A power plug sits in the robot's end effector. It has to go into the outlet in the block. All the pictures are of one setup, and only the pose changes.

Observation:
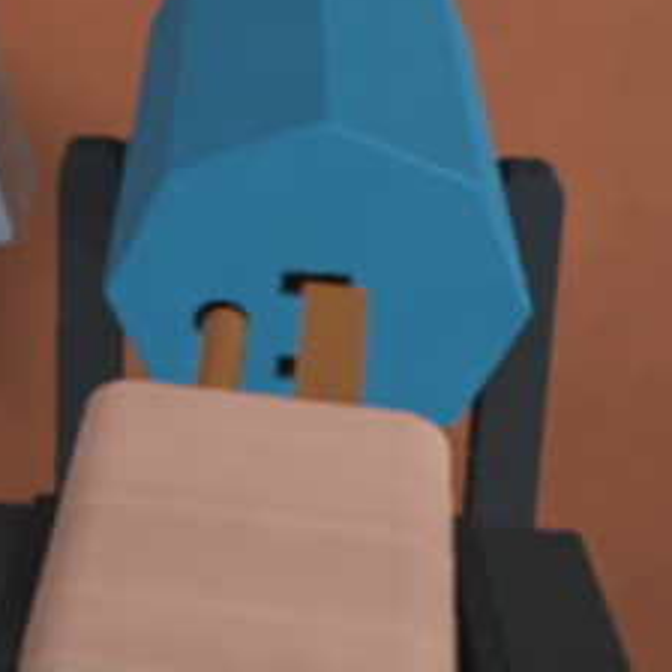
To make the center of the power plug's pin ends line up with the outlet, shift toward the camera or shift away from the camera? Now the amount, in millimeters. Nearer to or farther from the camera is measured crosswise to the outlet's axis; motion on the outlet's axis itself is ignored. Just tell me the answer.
away, 15 mm

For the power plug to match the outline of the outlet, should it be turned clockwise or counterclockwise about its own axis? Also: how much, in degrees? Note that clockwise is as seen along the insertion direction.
clockwise, 1°

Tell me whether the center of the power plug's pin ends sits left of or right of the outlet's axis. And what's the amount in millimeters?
right, 1 mm
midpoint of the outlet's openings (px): [270, 325]

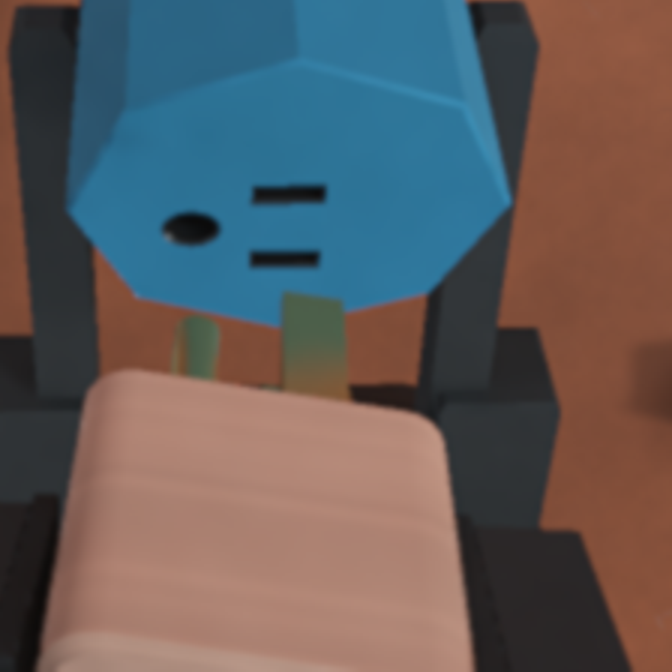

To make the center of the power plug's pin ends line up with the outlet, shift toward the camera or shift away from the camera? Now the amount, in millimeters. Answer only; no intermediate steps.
away, 3 mm

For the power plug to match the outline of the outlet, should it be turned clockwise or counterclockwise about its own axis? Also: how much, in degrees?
counterclockwise, 8°

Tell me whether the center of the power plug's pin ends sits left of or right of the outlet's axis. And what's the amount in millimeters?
right, 1 mm
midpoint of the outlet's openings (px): [242, 228]
